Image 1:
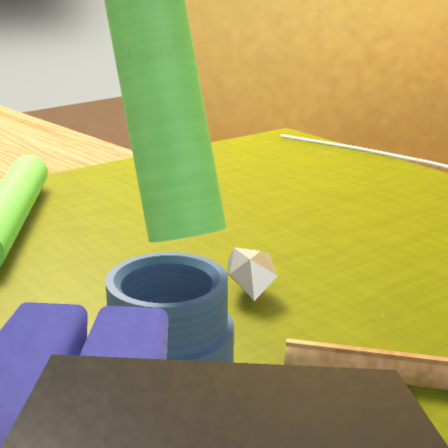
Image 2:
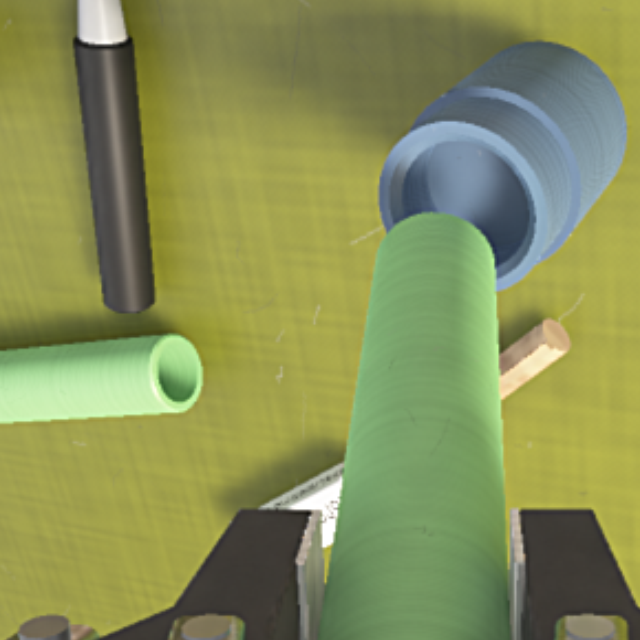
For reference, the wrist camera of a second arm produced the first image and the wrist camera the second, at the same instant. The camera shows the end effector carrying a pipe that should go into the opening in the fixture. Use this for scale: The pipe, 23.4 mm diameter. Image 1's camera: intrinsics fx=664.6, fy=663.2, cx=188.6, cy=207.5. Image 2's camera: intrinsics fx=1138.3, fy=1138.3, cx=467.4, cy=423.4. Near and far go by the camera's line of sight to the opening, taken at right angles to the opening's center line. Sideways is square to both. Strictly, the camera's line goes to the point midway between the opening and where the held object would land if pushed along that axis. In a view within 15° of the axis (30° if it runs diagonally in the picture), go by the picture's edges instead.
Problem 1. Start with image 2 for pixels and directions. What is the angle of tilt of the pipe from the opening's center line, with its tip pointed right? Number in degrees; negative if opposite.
-16

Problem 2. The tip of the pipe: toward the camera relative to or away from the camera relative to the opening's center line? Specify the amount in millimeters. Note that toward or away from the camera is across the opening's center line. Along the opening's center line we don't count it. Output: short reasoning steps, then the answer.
Image 2: tip at (434, 268), opening at (460, 211)
Image 1: tip at (187, 234), opening at (166, 277)
Let g be the gap along the axis, d the offset away from image 2's camera, and s the offset to the right in image 2
s ≈ 4.1 mm
In image 2 it looks 11.3 mm out along the axis: 0.52 g + 0.86 d - 0.01 s = 11.3
In image 1 it looks 12.4 mm out along the axis: 0.89 g - 0.1 d + 0.43 s = 12.4
Solving: g = 12.6 mm, d = 5.6 mm
So: 5.6 mm away
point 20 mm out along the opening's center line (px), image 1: (165, 215)
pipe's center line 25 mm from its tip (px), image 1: (172, 151)
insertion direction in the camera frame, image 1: [0.01, 0.94, 0.35]
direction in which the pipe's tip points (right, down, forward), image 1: [0.18, 0.98, 0.03]
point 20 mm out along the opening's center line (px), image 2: (421, 250)
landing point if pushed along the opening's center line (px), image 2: (458, 243)
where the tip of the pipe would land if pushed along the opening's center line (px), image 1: (188, 272)
